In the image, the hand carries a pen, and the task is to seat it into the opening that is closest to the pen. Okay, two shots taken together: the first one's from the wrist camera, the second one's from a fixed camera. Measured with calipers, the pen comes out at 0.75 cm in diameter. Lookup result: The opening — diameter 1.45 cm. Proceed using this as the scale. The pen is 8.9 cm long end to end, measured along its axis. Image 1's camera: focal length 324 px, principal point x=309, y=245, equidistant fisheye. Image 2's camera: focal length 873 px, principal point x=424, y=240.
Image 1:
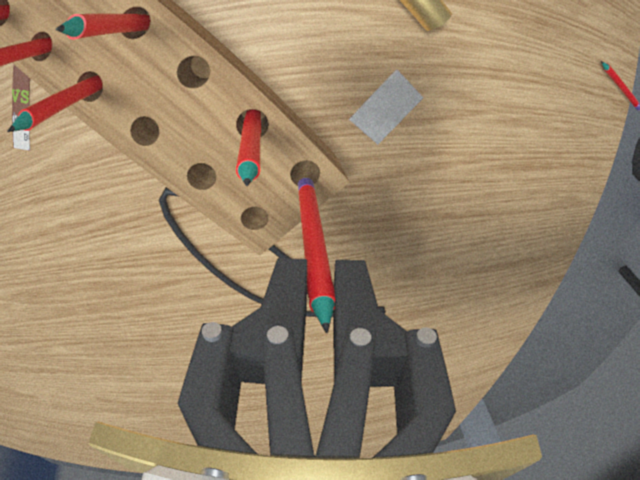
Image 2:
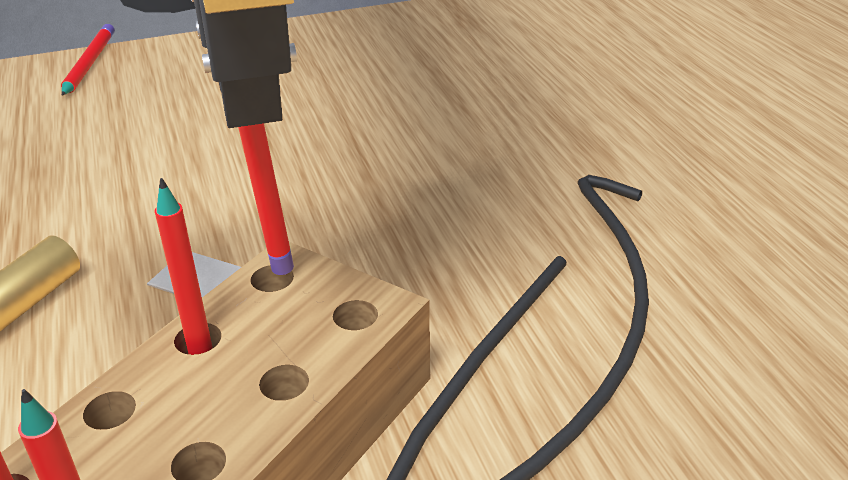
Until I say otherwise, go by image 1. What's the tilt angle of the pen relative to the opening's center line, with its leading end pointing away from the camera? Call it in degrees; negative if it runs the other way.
4.3

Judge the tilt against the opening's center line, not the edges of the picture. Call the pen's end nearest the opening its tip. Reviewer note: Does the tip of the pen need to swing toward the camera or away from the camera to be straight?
The tip needs to swing 4.3° toward the camera.

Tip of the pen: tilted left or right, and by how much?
Right by 2.6°

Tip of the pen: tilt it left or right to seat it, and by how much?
Left by 2.6°

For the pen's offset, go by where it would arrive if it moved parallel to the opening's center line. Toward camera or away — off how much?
3.8 mm away from the camera.

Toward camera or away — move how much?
3.8 mm toward the camera.
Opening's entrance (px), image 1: x=305, y=174
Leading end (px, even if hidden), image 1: x=305, y=184
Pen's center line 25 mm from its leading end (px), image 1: x=309, y=209
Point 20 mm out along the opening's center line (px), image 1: x=310, y=194
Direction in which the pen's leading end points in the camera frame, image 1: [-0.07, -0.57, 0.82]
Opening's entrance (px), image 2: x=272, y=278
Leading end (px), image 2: x=283, y=269
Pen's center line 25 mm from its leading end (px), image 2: x=270, y=211
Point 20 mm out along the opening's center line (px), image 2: x=264, y=230
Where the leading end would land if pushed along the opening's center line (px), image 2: x=284, y=276
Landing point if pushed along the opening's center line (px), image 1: x=304, y=181

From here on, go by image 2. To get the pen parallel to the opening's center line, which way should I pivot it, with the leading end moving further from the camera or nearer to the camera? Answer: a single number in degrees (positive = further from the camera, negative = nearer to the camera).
-3.7

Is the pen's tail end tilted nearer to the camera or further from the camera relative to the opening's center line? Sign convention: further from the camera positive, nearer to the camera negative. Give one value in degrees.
-3.7
